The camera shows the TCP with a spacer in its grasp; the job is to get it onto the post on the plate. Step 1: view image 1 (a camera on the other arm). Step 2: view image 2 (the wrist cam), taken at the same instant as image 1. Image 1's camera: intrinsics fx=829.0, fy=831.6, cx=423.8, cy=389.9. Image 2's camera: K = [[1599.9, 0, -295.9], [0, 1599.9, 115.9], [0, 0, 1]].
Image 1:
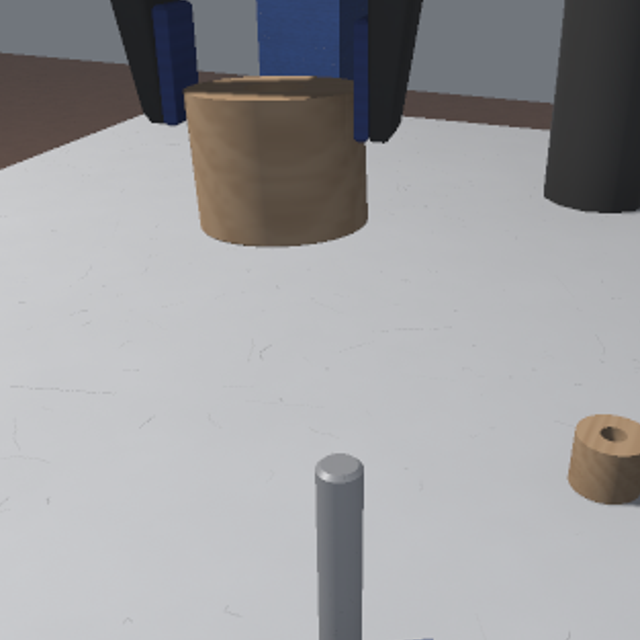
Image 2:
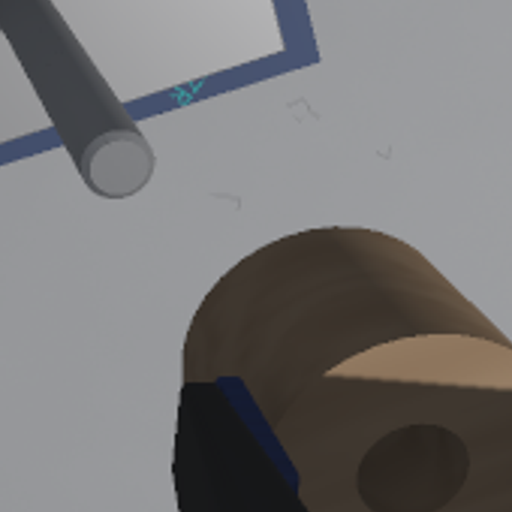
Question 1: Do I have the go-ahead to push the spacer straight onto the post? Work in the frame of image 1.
No. Swing the spacer's tail end 3° right and 3° toward the camera, pivoting on its leading end. Shift the spacer 7.8 mm right and 3.0 mm toward the camera. Then push it straight on.
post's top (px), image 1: [339, 464]
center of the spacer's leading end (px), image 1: [285, 222]
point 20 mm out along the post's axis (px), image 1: [339, 362]
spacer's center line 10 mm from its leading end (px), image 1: [280, 154]
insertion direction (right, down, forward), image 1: [-0.05, 0.86, 0.50]
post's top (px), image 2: [119, 167]
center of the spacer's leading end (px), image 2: [317, 349]
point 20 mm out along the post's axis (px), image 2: [163, 239]
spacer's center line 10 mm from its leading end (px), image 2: [364, 409]
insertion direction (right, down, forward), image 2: [0.02, -0.34, 0.94]
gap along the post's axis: 42.2 mm
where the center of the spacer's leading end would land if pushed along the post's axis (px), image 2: [191, 174]
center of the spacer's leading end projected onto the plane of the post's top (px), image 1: [294, 455]
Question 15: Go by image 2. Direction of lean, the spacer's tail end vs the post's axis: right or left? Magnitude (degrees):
right, 3°
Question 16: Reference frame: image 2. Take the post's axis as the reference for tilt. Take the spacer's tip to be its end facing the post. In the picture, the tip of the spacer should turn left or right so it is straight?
right
